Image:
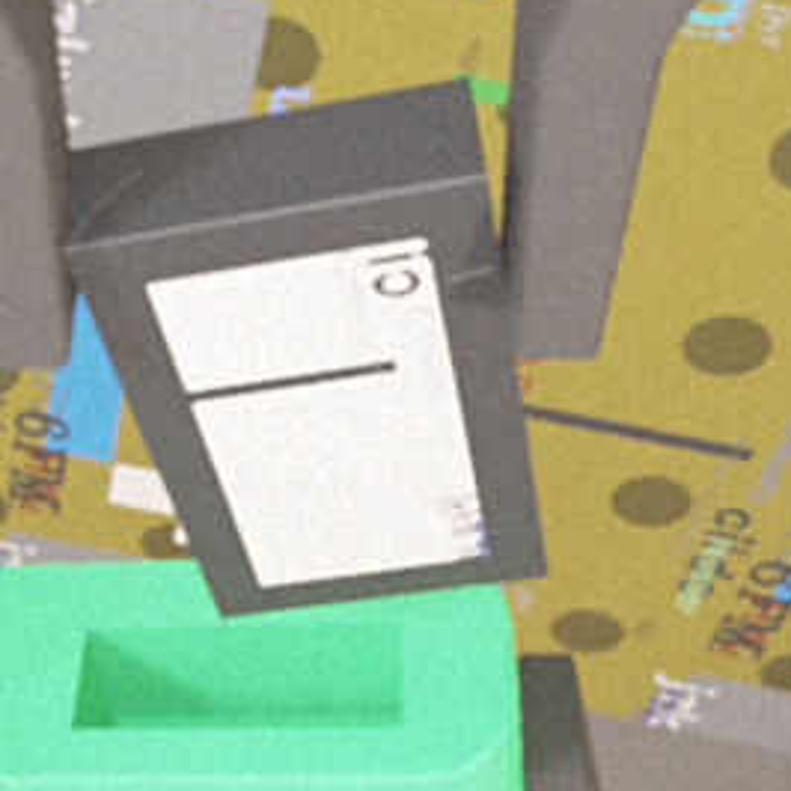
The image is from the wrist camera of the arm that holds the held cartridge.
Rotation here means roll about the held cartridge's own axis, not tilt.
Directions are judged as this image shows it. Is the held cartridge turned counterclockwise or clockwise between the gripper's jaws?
Counterclockwise
